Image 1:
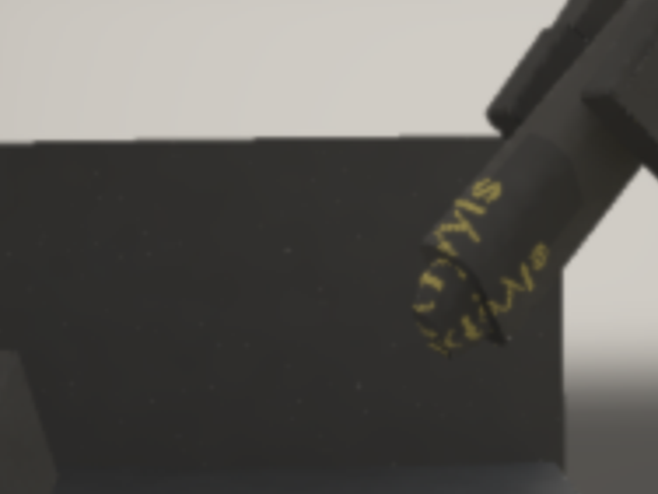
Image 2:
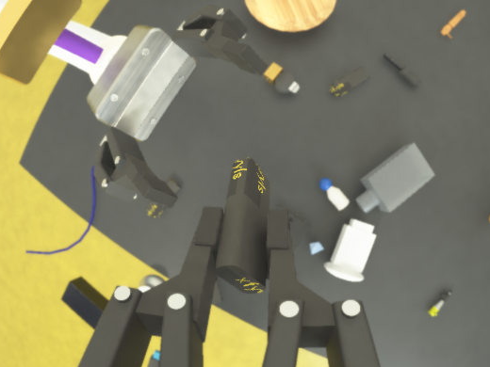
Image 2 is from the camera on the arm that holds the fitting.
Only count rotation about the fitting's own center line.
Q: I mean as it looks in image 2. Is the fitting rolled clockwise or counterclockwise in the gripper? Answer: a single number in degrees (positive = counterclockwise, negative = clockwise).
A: 32
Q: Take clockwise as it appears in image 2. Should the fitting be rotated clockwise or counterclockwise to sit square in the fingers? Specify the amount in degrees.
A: 32 deg clockwise
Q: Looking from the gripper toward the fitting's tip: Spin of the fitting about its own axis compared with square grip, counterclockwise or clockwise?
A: Counterclockwise
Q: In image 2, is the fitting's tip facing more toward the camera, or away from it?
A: Away
